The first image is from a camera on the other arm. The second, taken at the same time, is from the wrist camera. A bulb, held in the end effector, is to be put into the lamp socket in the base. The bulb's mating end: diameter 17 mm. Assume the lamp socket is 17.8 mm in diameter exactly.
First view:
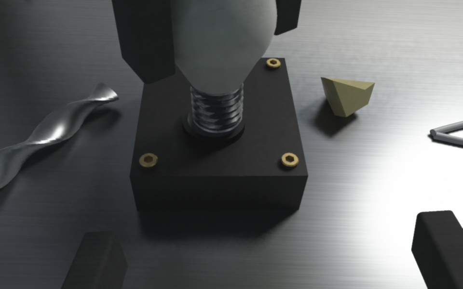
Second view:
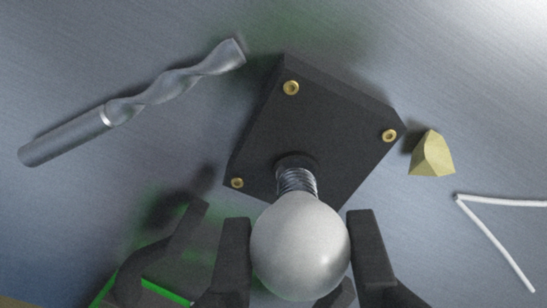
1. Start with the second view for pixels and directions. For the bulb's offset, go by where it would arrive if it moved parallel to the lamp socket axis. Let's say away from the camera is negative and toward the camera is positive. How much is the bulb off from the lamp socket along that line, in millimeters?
-2.4 mm
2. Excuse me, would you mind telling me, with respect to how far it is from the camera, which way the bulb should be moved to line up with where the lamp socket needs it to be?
Nearer the camera
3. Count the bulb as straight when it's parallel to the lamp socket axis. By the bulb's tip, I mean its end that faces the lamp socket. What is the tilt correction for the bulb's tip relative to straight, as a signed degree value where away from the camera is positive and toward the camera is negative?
-3.3°
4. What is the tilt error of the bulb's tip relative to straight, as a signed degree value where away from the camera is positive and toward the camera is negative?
+3.3°
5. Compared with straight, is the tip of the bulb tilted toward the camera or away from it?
The tip is tilted 3.3° away from the camera.
